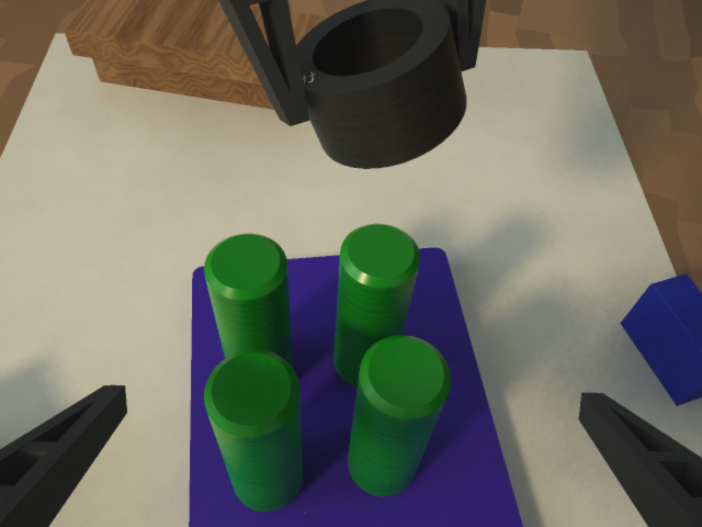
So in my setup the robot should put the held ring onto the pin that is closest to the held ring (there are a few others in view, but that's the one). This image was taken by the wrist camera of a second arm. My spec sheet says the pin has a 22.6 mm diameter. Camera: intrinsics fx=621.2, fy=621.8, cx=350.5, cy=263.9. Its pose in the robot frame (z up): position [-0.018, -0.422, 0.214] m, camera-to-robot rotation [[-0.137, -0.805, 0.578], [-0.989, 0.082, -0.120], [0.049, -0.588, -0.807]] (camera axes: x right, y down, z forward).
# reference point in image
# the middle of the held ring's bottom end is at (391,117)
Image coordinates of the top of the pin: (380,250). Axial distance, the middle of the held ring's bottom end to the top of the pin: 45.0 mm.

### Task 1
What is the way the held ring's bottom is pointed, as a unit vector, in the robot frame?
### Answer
[-0.13, -0.34, -0.93]

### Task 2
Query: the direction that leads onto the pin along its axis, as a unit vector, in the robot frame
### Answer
[0.00, 0.00, -1.00]

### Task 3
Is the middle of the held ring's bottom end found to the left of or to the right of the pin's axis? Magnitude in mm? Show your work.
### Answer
Bottom at (391,117), pin at (380,250)
Gap along the axis ≈ 45.0 mm
Pushed straight on, it lands at (375,242)
Its miss has a component of 6.7 px left
Scale that way ≈ 3.59 px/mm
Offset = 6.7 / 3.59 = 1.9 mm
Answer: Left, 1.9 mm

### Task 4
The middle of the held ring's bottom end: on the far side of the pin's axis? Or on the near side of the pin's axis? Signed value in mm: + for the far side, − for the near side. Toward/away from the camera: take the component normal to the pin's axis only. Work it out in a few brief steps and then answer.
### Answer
Bottom at (391,117), pin at (380,250)
Gap along the axis ≈ 45.0 mm
Pushed straight on, it lands at (375,242)
Its miss has a component of 6.8 px to the far side
Scale that way ≈ 2.82 px/mm
Offset = 6.8 / 2.82 = 2.4 mm
Answer: 2.4

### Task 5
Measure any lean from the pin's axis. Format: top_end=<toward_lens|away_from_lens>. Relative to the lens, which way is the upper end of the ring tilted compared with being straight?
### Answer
top_end=away_from_lens

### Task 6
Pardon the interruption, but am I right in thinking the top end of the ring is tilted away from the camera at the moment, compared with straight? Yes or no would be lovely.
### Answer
Yes

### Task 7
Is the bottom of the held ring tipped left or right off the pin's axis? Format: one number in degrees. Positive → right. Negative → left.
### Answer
21

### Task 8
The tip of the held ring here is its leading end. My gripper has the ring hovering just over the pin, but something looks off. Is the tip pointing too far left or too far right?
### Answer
Too far right.

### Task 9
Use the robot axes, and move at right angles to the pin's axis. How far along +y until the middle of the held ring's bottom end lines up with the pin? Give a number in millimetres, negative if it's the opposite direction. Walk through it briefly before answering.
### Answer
Move right ≈ 1.9 mm, along [-0.27, -0.96, 0.00]
Move to the far side ≈ -2.4 mm, along [0.96, -0.27, 0.00]
y: 1.9 × -0.96 + -2.4 × -0.27 = -1.2 mm
Answer: -1.2

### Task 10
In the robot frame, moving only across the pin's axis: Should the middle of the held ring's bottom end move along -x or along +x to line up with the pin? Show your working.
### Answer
Move right ≈ 1.9 mm, along [-0.27, -0.96, 0.00]
Move to the far side ≈ -2.4 mm, along [0.96, -0.27, 0.00]
x: 1.9 × -0.27 + -2.4 × 0.96 = -2.8 mm
Answer: -x

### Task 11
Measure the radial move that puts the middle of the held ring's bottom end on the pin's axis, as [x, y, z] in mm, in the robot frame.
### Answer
[-2.8, -1.1, 0.0]

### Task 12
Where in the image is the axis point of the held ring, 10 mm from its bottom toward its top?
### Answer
(379,79)

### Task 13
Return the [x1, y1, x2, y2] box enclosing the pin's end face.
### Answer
[347, 224, 414, 277]

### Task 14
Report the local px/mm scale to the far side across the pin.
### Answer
2.8

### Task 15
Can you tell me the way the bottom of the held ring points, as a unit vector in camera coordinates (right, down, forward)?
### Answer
[0.31, 0.63, 0.72]

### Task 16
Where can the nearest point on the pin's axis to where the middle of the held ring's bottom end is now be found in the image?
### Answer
(398,125)
